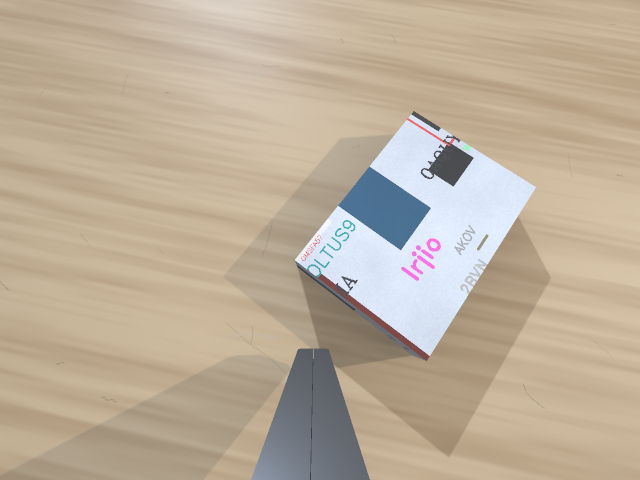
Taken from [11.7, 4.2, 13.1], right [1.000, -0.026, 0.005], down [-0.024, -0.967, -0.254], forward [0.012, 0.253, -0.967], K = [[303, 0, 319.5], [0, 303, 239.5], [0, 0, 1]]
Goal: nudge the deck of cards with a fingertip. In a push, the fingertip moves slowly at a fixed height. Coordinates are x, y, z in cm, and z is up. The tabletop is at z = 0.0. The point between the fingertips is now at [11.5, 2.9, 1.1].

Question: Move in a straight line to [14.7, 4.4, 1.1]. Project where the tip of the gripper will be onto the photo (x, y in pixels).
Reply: [395, 311]

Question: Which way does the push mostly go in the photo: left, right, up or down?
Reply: right

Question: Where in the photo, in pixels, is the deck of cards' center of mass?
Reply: [413, 228]

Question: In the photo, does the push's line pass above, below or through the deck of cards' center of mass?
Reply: Below it

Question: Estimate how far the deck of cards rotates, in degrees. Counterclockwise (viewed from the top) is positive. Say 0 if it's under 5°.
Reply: 11
